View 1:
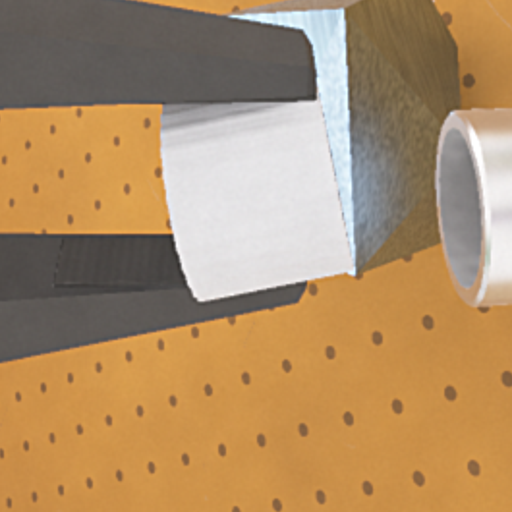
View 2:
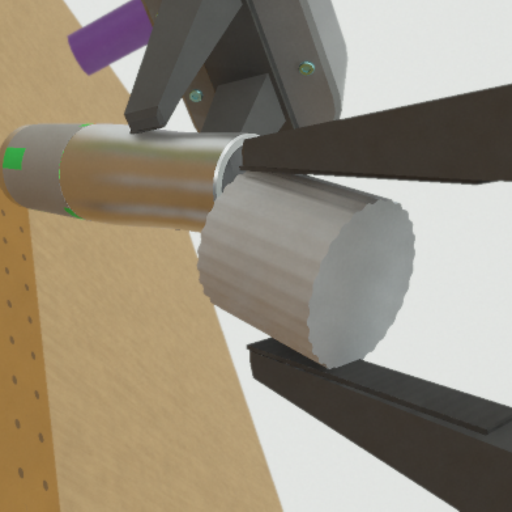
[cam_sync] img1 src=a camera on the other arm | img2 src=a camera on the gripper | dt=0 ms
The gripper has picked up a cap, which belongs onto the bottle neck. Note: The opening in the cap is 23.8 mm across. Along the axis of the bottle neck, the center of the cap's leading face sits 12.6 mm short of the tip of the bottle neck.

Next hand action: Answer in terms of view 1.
Tilt the cap's back end 8° toward the top of the picture and 8° to the near side, pivoting on its leading end. Move the cap 5.7 mm toward the bottom of the picture and 17.3 mm to the near side. Then guide it straight on.
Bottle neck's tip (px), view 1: [458, 206]
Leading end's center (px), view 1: [333, 167]
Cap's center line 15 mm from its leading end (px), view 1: [227, 189]
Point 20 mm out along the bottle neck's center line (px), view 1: [292, 215]
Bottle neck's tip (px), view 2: [251, 187]
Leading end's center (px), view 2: [251, 238]
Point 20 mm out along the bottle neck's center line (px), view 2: [344, 196]
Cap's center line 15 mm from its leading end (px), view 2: [329, 270]
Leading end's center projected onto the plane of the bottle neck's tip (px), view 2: [197, 228]
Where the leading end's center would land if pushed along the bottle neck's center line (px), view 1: [423, 163]
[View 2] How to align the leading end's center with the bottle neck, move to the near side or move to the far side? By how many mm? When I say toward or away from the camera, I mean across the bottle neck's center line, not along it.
15.3 mm to the far side
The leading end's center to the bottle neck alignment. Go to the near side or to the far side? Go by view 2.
Far side
